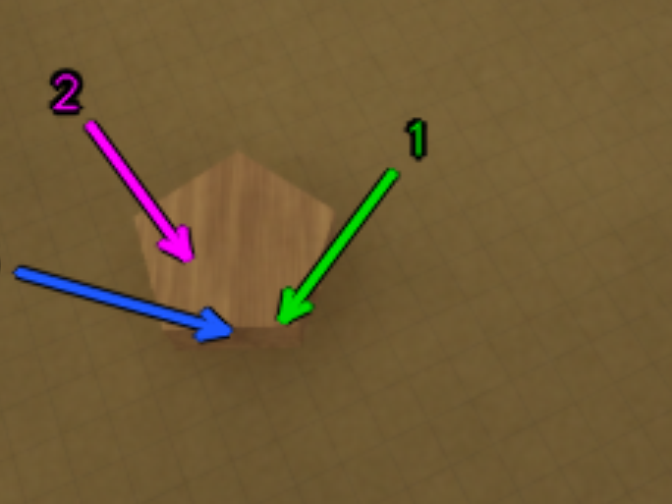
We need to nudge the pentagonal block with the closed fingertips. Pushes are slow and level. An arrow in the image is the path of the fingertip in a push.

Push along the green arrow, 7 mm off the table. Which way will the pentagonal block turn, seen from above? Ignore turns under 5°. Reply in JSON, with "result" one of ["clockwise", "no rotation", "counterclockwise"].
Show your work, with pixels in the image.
The push goes from [392, 173] to [284, 318].
In the image, it goes mostly down.
The center of mass is at [238, 257].
The push's line passes right of the center of mass.
Pushing down, right of the center of mass, turns it clockwise.
Answer: {"result": "clockwise"}
